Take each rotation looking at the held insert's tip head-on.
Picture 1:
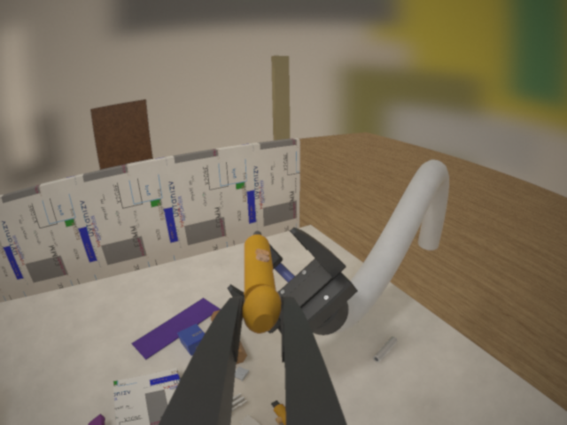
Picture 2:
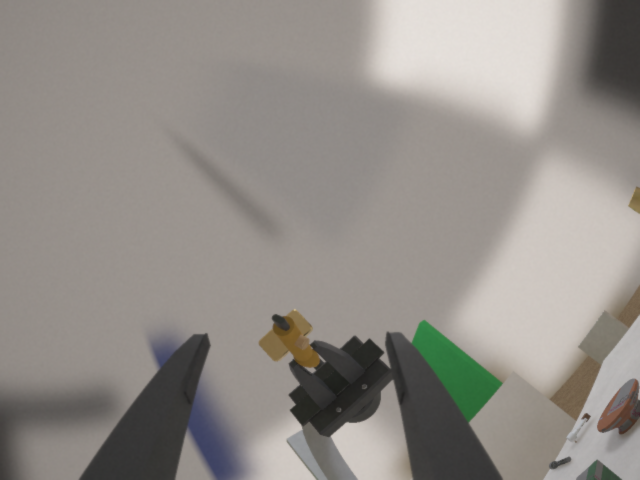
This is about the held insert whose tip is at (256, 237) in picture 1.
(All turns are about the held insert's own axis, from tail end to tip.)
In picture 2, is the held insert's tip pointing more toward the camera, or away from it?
toward

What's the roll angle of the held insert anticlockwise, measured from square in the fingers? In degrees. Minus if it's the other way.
20

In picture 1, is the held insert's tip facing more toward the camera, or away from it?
away
